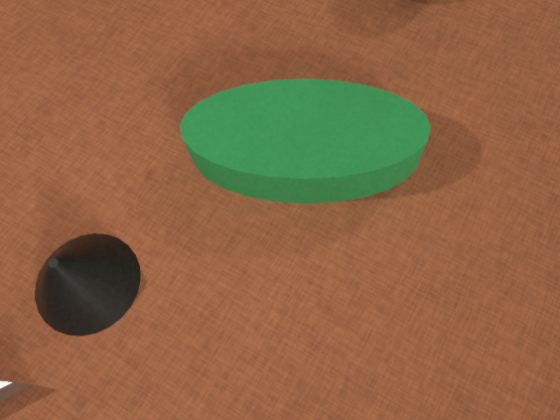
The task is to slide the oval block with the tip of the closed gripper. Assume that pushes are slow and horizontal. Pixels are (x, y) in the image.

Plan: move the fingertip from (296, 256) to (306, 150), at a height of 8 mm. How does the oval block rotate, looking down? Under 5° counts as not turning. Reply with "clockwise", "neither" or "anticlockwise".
neither

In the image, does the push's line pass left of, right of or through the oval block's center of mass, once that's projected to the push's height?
Through it

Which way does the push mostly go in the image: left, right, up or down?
up
